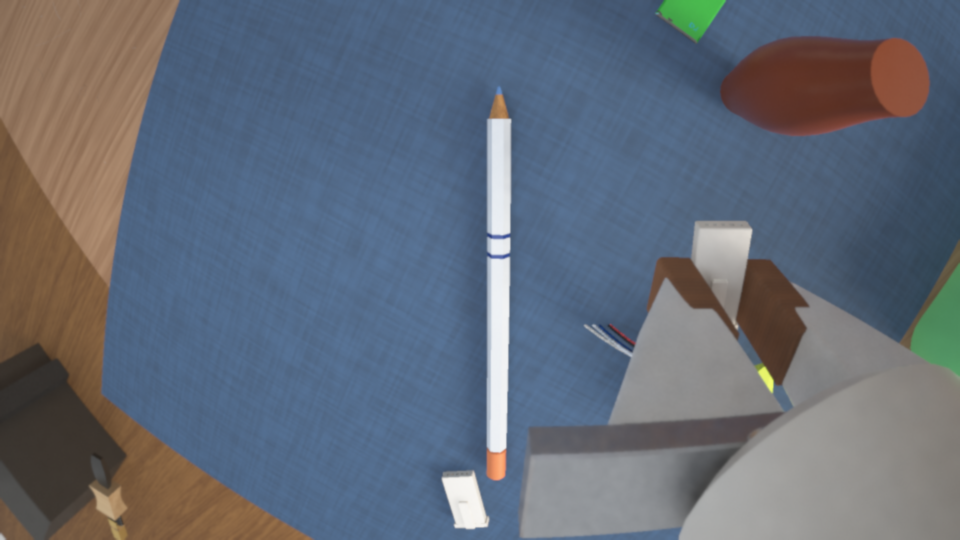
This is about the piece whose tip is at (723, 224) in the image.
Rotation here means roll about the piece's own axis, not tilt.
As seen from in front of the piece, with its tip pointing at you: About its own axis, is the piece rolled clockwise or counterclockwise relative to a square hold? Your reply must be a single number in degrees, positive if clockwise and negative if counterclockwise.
8
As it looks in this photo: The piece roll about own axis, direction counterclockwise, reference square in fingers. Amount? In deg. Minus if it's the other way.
-8
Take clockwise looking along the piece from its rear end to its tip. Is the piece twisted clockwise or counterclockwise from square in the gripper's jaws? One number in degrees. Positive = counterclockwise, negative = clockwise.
8
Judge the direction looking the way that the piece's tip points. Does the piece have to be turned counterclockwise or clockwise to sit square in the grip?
clockwise
